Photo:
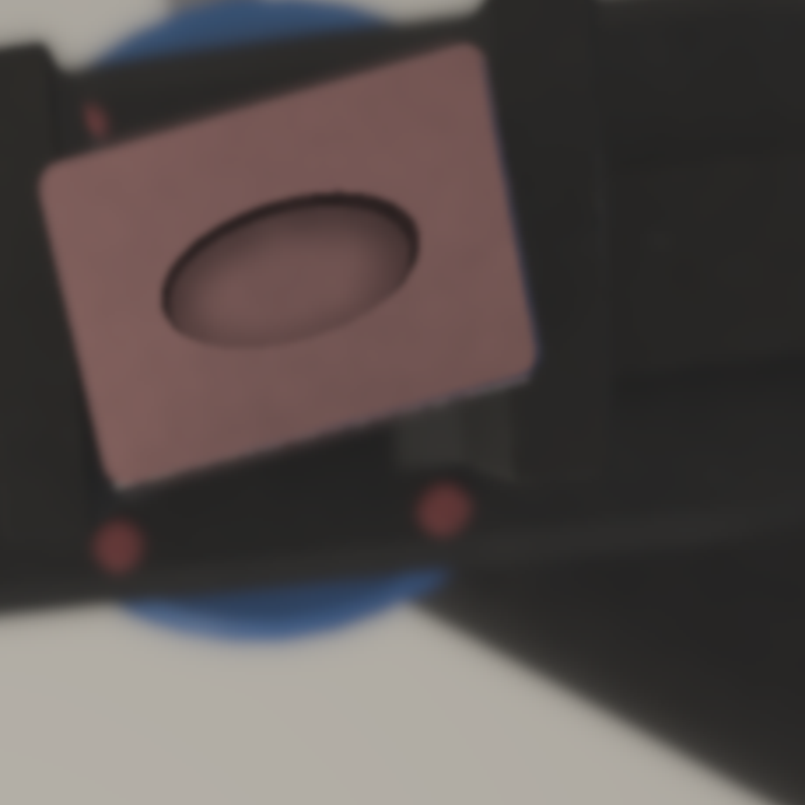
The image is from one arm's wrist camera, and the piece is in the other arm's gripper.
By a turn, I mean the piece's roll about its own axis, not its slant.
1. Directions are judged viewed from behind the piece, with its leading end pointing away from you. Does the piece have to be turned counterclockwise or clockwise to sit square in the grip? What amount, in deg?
8° counterclockwise

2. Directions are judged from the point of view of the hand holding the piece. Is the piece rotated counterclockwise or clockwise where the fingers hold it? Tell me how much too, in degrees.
8° clockwise

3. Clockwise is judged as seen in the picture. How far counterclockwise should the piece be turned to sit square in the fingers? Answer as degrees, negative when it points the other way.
-8

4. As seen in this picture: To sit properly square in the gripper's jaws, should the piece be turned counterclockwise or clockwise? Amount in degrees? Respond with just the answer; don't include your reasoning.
8° clockwise
